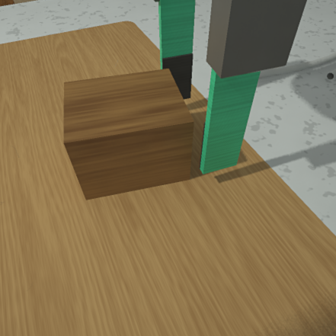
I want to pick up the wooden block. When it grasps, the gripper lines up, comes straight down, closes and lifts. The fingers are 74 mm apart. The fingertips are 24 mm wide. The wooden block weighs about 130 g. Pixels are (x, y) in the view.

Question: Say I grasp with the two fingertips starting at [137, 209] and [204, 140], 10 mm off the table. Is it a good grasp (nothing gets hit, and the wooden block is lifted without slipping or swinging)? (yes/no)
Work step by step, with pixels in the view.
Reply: Way in: clear.
The fingers overlap it by 41 mm from their tips.
They meet a corner or a slope.
That's too steep for friction to hold.
Answer: no
